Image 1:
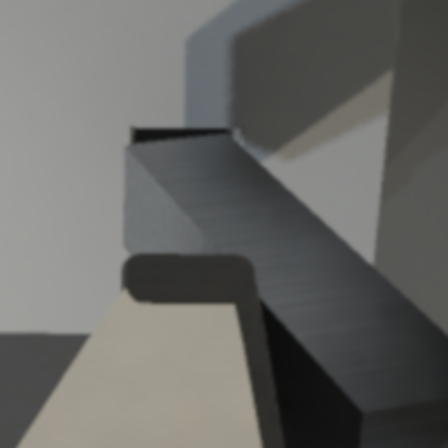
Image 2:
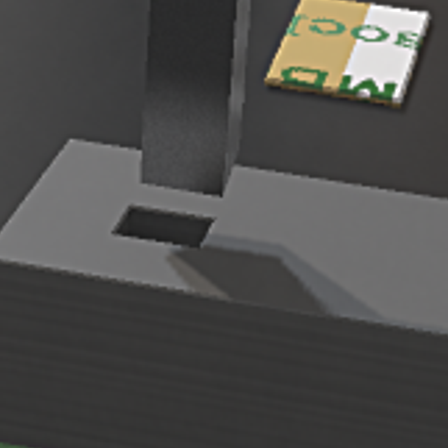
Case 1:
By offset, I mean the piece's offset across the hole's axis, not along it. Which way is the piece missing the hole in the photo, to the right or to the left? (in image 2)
It's missing it to the right.
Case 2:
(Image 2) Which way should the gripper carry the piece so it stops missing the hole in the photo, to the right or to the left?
It should carry it to the left.
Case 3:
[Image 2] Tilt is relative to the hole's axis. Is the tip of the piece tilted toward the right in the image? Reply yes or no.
yes
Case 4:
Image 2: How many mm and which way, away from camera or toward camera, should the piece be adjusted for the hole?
0.9 mm toward the camera.
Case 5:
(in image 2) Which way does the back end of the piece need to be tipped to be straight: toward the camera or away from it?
The back end needs to be tipped away from the camera.
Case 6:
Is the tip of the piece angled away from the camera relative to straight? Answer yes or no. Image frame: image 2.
yes
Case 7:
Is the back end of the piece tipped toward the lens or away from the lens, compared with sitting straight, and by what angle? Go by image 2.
Toward the lens, 18°
